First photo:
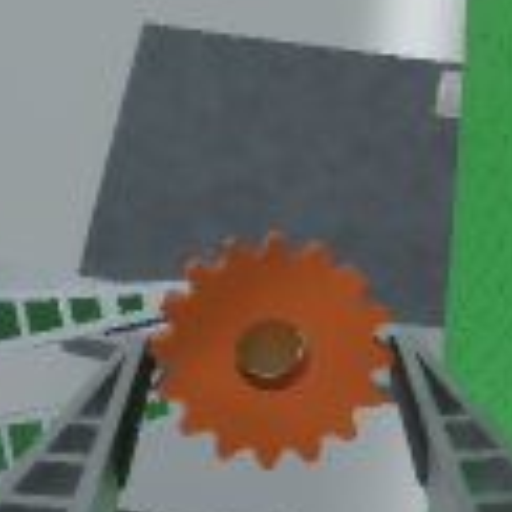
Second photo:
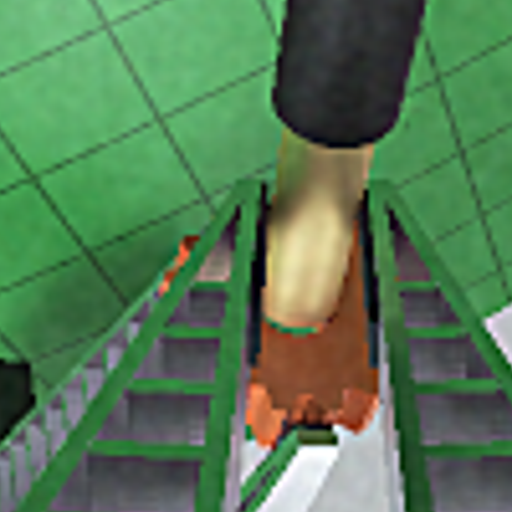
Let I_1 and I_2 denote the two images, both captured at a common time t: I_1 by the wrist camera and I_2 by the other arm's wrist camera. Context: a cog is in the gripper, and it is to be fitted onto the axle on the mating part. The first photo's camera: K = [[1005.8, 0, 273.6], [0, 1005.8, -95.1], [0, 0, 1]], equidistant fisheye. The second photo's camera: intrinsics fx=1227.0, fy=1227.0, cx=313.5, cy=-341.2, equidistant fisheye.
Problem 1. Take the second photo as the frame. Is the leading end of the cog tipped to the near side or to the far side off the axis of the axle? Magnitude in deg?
1° to the far side

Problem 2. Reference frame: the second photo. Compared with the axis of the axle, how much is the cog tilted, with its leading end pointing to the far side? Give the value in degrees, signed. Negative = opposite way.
1
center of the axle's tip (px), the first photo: [268, 341]
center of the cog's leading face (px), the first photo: [268, 342]
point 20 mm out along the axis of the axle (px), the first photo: [274, 362]
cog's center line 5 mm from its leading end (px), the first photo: [270, 349]
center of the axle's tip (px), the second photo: [297, 296]
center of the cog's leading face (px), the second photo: [295, 301]
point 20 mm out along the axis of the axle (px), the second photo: [278, 385]
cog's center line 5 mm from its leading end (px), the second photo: [287, 325]
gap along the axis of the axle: 1.1 mm
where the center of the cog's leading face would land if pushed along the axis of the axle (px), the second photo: [296, 295]
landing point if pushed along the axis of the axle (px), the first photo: [268, 341]
